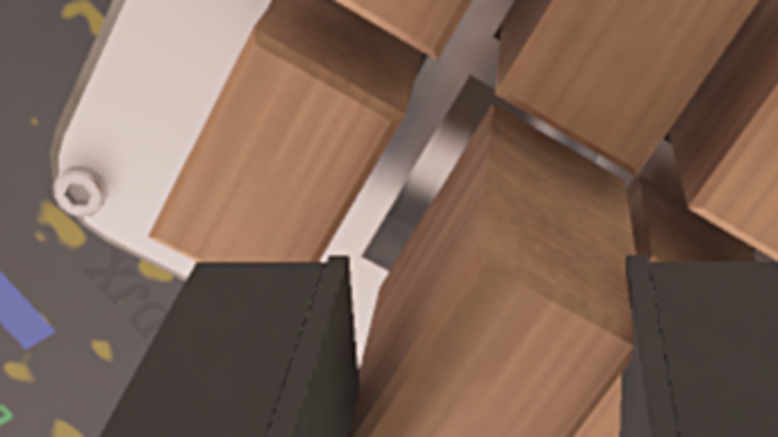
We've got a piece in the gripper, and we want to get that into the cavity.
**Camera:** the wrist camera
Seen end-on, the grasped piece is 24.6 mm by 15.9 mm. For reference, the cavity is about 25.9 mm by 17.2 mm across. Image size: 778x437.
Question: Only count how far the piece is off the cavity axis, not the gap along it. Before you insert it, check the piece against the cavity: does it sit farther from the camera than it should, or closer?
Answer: Closer
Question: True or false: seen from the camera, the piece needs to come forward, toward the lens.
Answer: False
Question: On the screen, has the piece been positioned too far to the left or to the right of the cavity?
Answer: It has been positioned too far to the right.
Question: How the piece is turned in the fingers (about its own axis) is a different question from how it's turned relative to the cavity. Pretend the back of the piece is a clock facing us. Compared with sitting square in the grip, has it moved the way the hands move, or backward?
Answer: It has moved the way the hands move, 31.5°.
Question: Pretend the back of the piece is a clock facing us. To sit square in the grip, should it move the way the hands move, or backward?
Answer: It should move backward, 31.5°.
